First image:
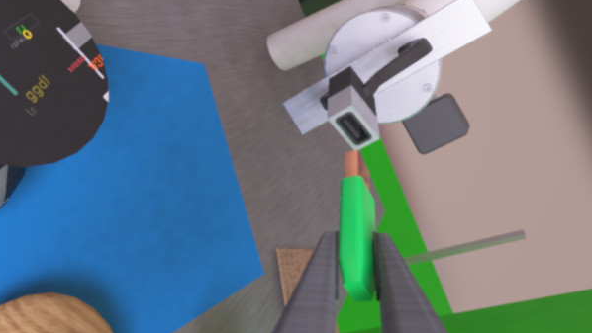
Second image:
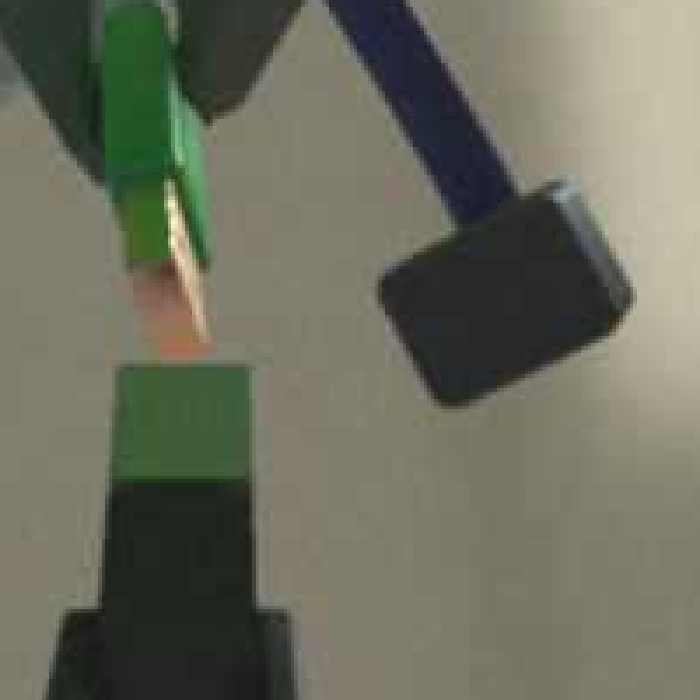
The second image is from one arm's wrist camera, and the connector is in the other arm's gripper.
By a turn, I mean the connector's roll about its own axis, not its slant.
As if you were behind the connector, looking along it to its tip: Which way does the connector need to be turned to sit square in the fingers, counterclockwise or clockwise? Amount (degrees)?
clockwise, 21°

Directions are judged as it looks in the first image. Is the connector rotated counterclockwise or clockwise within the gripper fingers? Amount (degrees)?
counterclockwise, 21°

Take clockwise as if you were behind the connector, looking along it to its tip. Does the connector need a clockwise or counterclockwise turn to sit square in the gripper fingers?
clockwise
